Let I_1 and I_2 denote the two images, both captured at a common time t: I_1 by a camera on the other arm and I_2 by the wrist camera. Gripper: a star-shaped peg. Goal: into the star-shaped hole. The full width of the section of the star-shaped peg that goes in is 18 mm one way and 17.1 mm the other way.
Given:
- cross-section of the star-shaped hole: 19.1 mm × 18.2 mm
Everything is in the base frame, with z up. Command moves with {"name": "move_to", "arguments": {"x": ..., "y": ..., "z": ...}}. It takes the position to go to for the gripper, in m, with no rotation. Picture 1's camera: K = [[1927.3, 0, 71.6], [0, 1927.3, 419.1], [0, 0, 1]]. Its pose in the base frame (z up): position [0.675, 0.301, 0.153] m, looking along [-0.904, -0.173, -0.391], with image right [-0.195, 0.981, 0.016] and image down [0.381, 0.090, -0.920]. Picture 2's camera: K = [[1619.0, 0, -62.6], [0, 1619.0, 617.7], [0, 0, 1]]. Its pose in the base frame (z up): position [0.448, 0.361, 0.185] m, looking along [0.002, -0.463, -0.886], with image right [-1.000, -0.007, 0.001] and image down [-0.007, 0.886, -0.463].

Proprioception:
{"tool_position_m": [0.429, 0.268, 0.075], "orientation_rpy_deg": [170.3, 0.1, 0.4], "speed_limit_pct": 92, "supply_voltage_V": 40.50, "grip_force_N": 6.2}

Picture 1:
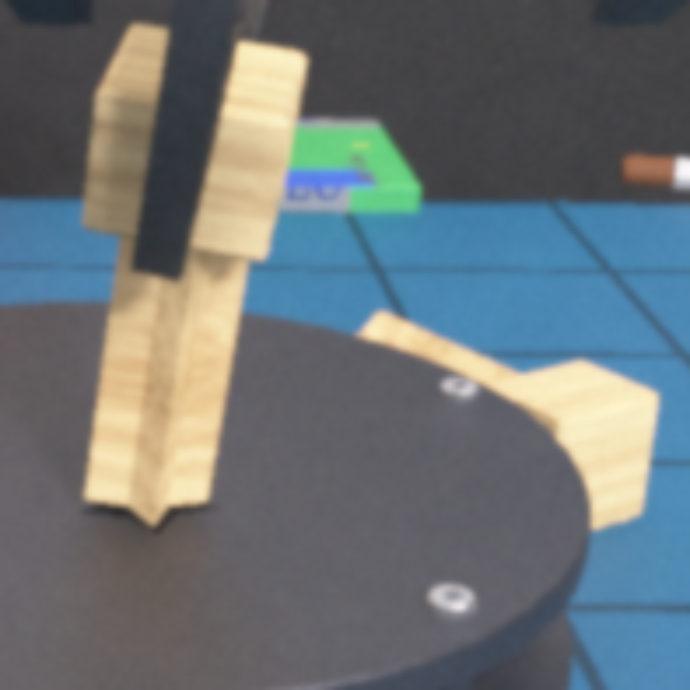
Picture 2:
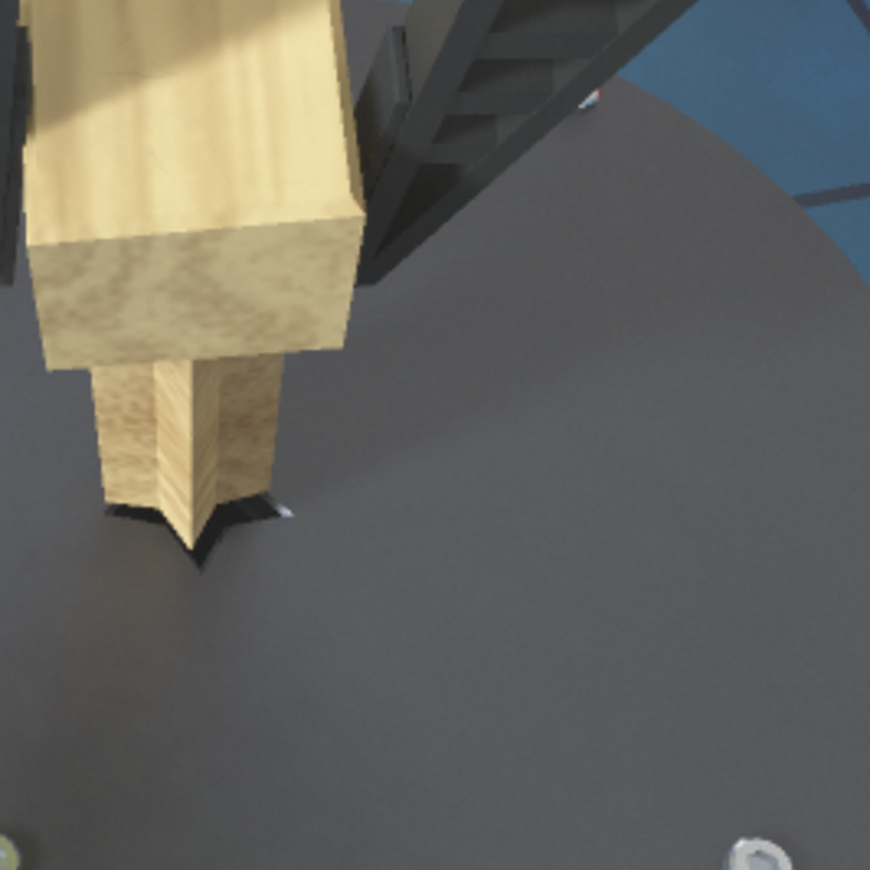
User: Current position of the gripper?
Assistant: [0.429, 0.268, 0.075]
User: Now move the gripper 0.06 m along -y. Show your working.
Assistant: Now at [0.429, 0.268, 0.075]
Move by [0.000, -0.060, 0.000]
x: 0.429 + 0.000 = 0.429
y: 0.268 - 0.060 = 0.208
z: 0.075 + 0.000 = 0.075
Answer: {"name": "move_to", "arguments": {"x": 0.429, "y": 0.208, "z": 0.075}}
